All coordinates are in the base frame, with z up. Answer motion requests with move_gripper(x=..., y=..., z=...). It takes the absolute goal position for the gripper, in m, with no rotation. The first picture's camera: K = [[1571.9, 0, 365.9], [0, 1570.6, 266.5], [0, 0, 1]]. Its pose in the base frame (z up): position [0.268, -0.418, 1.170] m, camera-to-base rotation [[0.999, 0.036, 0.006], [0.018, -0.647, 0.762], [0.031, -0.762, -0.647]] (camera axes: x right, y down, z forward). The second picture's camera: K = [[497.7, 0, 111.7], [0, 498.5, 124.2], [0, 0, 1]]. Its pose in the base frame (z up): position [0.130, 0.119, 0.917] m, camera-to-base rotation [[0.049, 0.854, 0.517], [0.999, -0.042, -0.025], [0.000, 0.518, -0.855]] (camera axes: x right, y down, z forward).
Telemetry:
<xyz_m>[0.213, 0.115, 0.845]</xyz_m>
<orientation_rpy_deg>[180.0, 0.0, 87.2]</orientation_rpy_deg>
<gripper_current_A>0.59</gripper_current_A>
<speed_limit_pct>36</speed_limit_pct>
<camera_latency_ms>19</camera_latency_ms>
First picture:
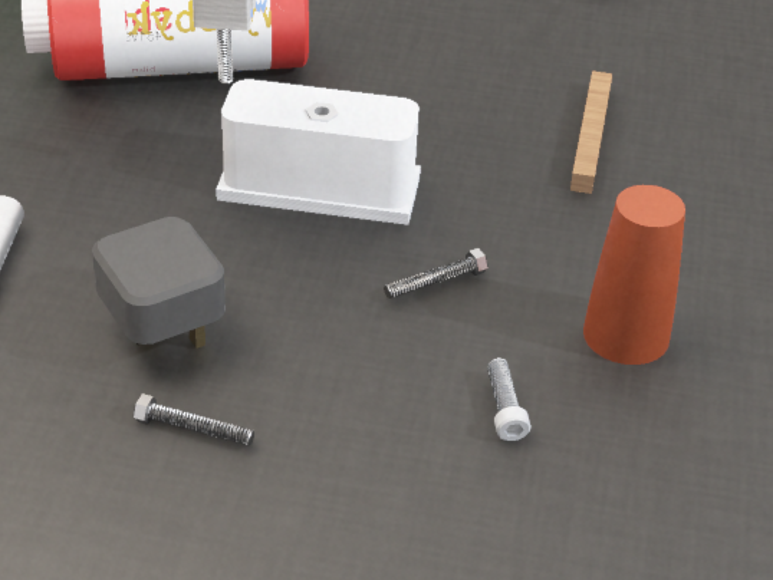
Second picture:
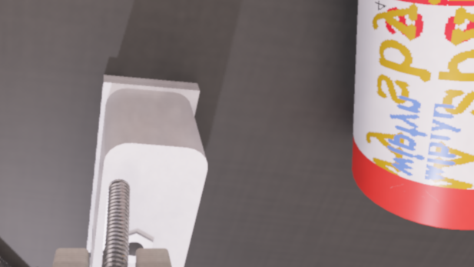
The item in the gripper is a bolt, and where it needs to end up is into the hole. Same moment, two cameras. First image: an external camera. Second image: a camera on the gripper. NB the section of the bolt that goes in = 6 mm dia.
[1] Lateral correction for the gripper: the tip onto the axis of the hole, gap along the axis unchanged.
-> move_gripper(x=0.252, y=0.118, z=0.845)
